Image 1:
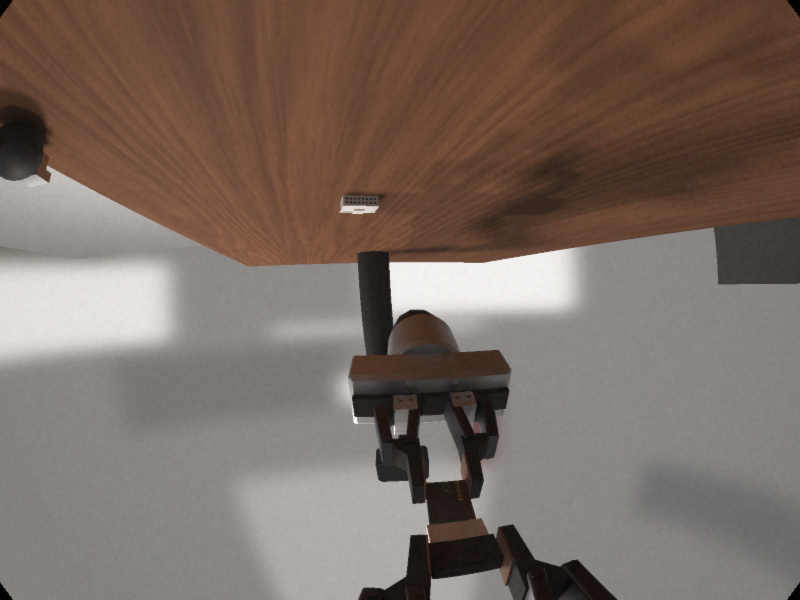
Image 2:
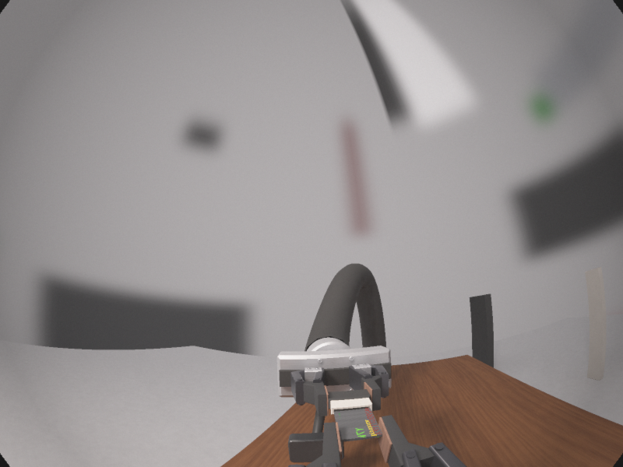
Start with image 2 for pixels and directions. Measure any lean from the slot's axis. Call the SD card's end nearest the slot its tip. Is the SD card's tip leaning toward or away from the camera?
It's leaning toward the camera.

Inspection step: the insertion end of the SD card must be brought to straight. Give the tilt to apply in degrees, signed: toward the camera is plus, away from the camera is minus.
-10°
